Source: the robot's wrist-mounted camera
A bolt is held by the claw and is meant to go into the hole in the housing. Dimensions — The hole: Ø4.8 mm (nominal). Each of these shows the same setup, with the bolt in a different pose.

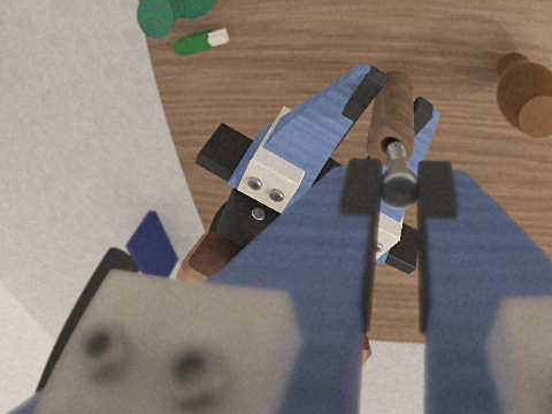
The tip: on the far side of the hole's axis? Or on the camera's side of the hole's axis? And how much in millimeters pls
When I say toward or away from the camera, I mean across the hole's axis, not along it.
Camera's side, 1.8 mm
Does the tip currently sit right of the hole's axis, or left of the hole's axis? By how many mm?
Right, 1.2 mm
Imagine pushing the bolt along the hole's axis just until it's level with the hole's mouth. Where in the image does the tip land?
(396, 141)

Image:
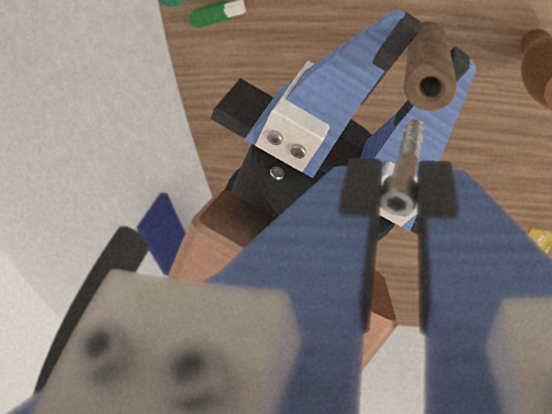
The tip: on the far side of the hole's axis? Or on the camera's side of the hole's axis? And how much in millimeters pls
Far side, 7.0 mm
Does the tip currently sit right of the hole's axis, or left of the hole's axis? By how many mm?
Left, 3.1 mm
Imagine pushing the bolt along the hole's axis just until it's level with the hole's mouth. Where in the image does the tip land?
(415, 117)

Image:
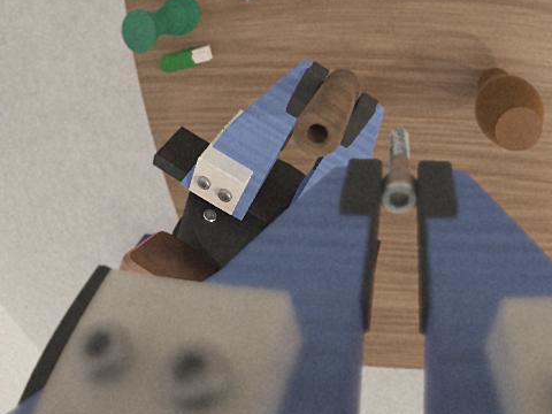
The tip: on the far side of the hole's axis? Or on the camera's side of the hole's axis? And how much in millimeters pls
Camera's side, 5.9 mm
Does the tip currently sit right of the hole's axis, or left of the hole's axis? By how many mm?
Right, 17.1 mm
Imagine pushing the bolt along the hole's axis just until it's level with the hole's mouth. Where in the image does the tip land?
(399, 132)
